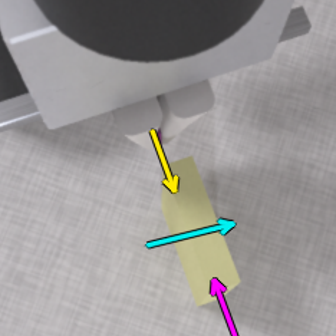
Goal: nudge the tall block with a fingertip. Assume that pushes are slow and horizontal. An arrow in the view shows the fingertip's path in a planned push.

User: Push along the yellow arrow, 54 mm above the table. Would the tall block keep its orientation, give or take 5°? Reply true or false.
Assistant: true
